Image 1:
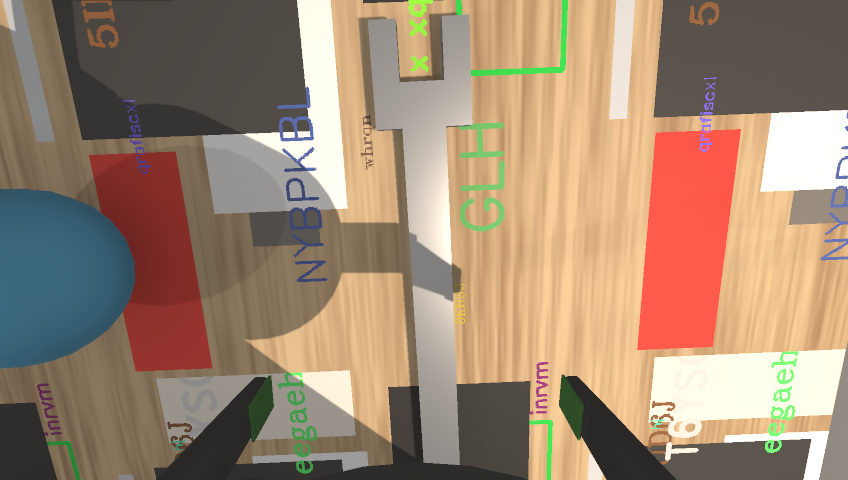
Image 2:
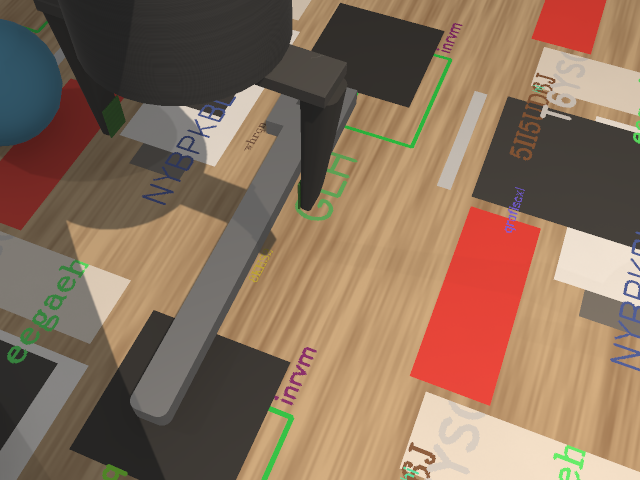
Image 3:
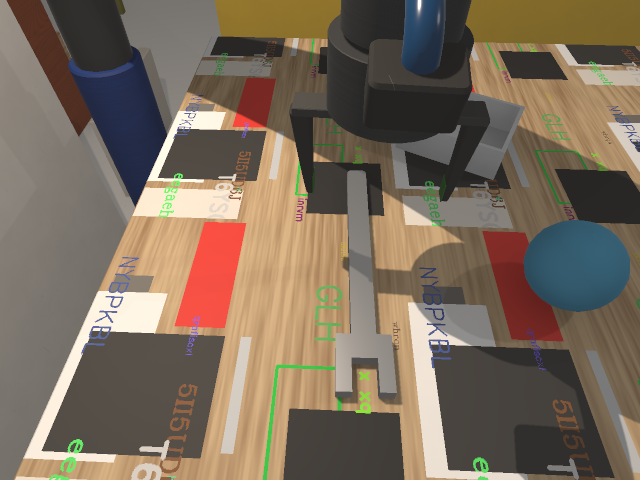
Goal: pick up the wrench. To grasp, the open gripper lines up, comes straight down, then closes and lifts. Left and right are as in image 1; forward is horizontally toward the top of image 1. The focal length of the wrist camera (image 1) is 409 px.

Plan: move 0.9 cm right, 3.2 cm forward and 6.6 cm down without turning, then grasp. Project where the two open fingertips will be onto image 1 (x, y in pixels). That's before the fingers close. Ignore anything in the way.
(335, 244) and (535, 245)

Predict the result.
It's held firmly, and lifts cleanly.

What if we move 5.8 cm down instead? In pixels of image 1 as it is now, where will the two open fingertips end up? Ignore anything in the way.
(316, 317) and (517, 317)

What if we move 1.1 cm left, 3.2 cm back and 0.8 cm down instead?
(256, 458) and (515, 456)
